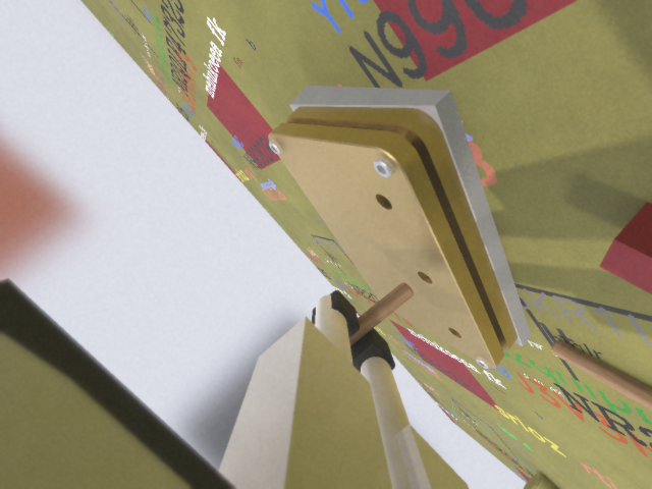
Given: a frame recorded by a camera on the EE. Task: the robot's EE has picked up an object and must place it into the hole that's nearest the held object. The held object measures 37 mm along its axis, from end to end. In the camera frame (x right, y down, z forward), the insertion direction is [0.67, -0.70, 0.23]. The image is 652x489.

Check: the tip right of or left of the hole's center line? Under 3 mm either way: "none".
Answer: none

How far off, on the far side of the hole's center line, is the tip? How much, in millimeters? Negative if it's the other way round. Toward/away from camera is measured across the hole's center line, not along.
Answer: -3.1

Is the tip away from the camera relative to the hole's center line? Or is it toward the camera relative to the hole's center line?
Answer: toward

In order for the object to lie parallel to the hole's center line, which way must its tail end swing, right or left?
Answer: right

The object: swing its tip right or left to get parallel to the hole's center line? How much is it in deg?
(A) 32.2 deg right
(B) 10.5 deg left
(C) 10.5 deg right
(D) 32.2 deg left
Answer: B

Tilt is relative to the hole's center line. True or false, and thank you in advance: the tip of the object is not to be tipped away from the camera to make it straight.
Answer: False

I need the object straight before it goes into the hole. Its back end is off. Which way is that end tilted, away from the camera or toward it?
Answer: Away from the camera.
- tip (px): (409, 287)
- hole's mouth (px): (424, 277)
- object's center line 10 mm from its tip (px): (386, 306)
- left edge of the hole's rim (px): (417, 271)
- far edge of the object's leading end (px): (408, 289)
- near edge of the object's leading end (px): (409, 286)
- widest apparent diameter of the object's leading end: 13 px
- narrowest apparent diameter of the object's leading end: 2 px
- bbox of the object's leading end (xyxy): [404, 282, 413, 293]
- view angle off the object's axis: 78.9 deg
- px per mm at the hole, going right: 3.0
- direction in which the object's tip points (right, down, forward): [0.79, -0.61, 0.09]
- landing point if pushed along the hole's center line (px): (422, 271)
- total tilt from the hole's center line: 12.0 deg
